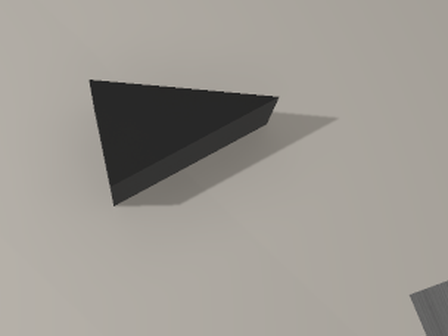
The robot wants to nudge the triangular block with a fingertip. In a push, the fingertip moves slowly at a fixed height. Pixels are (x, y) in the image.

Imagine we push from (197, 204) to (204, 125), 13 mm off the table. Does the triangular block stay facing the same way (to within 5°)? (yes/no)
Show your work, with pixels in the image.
In the image, it goes mostly up.
The center of mass is at (159, 133). Projected to the push's height, it's at (158, 137).
The push's line passes right of the center of mass.
Pushing up, right of the center of mass, turns it counterclockwise.
Answer: no
